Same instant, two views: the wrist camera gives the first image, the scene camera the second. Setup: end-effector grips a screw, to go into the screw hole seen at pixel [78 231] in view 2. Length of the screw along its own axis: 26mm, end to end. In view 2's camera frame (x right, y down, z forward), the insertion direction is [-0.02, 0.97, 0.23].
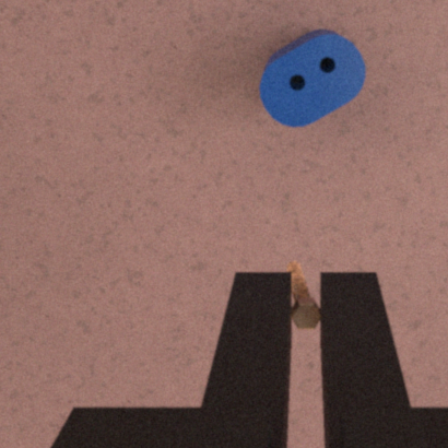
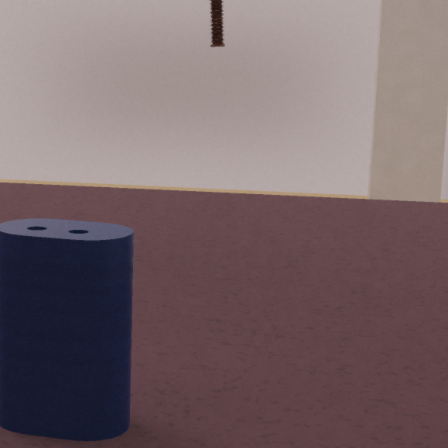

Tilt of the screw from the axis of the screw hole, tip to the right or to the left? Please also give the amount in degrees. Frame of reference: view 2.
3 degrees right
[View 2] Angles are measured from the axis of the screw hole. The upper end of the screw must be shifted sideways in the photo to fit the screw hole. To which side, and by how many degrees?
Right, 3°
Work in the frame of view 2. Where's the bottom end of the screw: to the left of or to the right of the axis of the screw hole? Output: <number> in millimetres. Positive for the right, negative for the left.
+25.0
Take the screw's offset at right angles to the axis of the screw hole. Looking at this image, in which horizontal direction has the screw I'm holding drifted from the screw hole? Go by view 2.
To the right.
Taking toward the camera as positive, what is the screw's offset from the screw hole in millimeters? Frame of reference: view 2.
-22.6 mm
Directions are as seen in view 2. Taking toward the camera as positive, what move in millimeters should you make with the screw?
22.6 mm
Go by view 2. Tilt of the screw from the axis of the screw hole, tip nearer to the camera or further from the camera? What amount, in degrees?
3 degrees nearer
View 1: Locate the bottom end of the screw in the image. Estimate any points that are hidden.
[293, 268]
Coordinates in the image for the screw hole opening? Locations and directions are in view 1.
[297, 82]
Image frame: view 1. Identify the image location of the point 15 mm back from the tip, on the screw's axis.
[300, 294]
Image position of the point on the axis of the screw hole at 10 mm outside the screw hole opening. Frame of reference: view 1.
[298, 87]
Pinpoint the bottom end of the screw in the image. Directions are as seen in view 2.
[217, 46]
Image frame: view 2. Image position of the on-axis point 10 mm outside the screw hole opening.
[79, 176]
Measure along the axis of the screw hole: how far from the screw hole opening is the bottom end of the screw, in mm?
32.1 mm
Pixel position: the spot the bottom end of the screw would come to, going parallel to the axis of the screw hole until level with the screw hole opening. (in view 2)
[211, 212]
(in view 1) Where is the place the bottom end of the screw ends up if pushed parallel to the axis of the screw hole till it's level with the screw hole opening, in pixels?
[292, 223]
